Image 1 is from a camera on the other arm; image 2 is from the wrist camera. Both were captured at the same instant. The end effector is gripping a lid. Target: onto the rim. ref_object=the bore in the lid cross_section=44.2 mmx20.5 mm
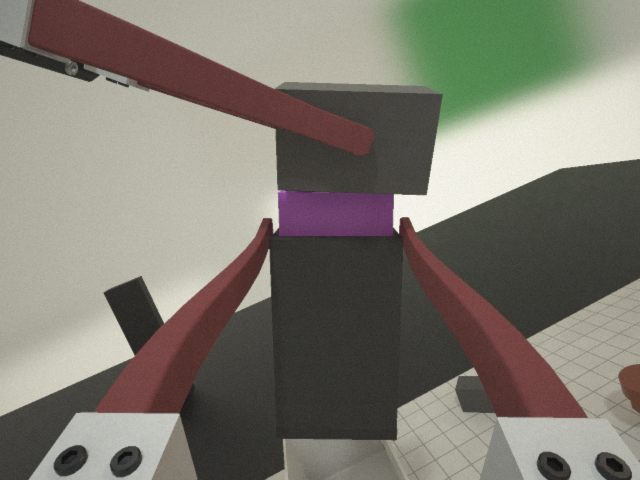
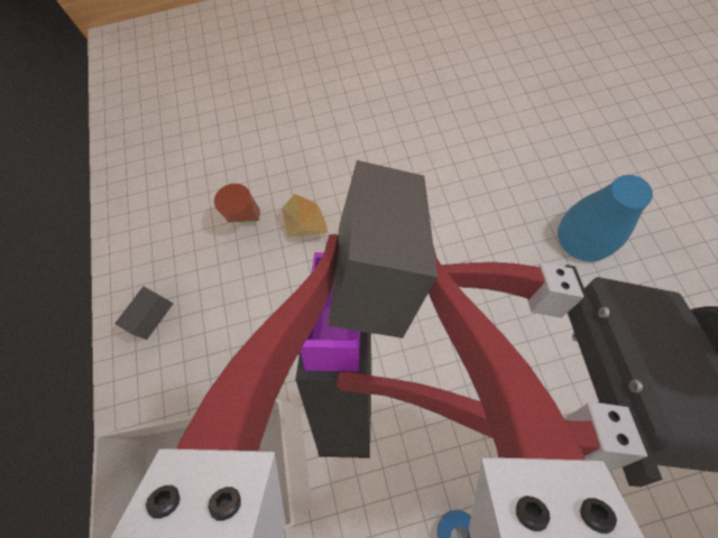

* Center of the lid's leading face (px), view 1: (350,181)
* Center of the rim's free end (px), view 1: (335,190)
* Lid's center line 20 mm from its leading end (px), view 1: (354,123)
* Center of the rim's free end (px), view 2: (333,295)
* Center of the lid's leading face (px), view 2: (367,276)
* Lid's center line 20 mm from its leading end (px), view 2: (382,237)
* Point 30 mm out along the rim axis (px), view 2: (326,235)
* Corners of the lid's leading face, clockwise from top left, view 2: (338,225), (398,238), (402,339), (327,326)
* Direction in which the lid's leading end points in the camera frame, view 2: [-0.24, 0.67, 0.70]
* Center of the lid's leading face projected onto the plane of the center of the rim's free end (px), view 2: (367,284)
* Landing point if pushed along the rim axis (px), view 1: (350,193)
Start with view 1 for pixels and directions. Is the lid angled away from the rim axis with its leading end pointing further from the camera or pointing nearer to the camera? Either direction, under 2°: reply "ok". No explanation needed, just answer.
Further
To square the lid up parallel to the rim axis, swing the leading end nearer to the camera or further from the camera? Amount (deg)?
15° nearer
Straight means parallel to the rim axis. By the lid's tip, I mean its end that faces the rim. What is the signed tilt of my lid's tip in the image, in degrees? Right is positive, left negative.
-3°
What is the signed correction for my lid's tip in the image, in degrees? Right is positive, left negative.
3°
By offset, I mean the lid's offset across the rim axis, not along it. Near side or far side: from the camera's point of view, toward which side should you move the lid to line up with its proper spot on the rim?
Far side
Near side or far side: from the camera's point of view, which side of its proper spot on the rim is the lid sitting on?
Near side
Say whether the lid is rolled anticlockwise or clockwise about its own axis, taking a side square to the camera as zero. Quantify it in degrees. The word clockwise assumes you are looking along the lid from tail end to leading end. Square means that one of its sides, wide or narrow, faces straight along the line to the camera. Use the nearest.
3° anticlockwise
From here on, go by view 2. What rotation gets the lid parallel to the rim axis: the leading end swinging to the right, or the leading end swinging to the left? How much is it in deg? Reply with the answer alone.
15° right
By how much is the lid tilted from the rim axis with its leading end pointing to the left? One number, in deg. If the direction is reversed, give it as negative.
15
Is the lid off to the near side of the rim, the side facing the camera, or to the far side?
far
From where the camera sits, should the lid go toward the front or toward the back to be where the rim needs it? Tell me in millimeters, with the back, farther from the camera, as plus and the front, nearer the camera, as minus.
-3.9 mm
